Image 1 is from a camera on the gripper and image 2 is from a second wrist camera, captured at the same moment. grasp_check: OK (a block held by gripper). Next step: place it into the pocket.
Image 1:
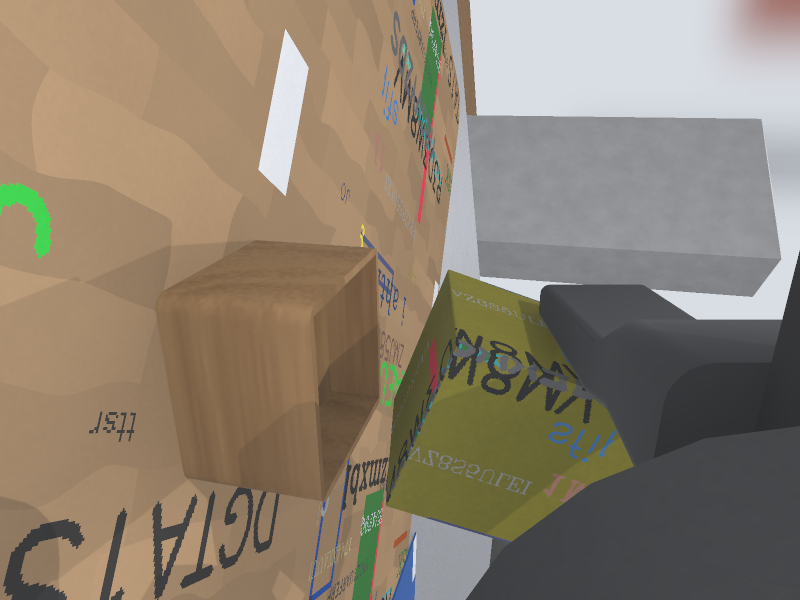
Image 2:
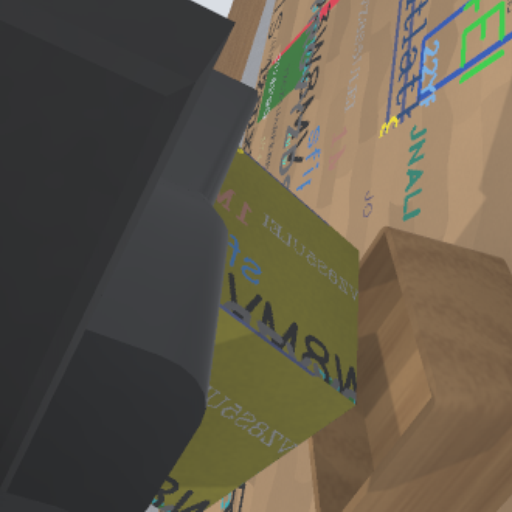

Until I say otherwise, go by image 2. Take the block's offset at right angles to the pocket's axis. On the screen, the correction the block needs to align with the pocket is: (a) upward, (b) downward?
(a) upward
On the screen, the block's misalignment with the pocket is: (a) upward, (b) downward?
(b) downward
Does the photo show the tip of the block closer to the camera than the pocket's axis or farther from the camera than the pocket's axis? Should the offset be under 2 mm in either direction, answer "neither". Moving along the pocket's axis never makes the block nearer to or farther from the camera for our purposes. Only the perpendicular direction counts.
neither
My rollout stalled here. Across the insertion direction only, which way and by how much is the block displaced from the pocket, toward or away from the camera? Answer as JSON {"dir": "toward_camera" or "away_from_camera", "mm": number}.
{"dir": "toward_camera", "mm": 1.1}
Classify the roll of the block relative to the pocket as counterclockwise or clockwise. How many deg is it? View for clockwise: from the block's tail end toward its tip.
1 deg clockwise
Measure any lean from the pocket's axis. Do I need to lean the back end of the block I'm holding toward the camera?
No.
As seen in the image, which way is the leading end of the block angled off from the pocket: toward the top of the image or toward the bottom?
bottom
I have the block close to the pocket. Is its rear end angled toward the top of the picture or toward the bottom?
Top
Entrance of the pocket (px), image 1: (352, 364)
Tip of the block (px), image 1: (419, 377)
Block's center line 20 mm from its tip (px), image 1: (537, 416)
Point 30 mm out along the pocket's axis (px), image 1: (542, 386)
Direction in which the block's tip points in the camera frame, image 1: [-0.94, -0.32, -0.11]
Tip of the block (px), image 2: (282, 373)
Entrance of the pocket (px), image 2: (356, 372)
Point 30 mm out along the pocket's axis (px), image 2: (142, 339)
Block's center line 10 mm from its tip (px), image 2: (226, 332)
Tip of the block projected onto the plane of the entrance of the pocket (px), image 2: (357, 384)
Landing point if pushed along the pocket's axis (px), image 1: (348, 369)
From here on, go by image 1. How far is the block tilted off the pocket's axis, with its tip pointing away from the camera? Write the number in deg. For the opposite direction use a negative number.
-21
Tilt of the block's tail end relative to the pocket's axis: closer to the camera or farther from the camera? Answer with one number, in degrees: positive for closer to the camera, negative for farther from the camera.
-21
